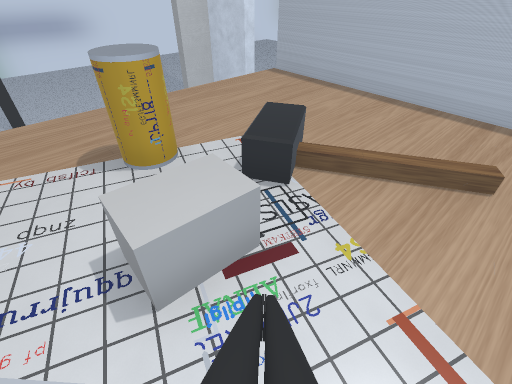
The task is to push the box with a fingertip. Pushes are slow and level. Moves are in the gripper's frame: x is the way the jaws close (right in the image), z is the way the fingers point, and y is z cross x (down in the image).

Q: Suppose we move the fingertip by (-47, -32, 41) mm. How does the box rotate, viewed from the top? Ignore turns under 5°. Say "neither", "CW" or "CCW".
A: neither
